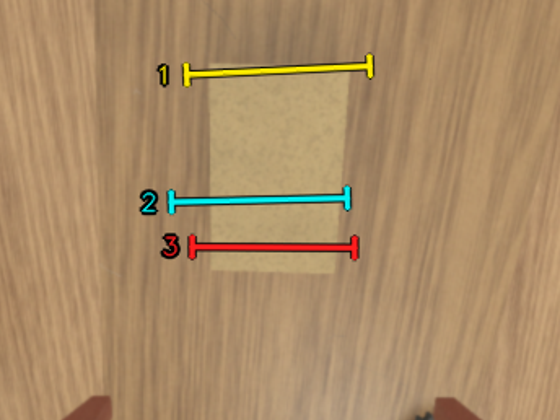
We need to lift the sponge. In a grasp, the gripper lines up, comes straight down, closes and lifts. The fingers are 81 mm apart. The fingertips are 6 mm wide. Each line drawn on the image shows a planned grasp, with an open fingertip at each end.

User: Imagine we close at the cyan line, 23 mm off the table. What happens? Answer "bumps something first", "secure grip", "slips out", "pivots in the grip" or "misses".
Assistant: secure grip
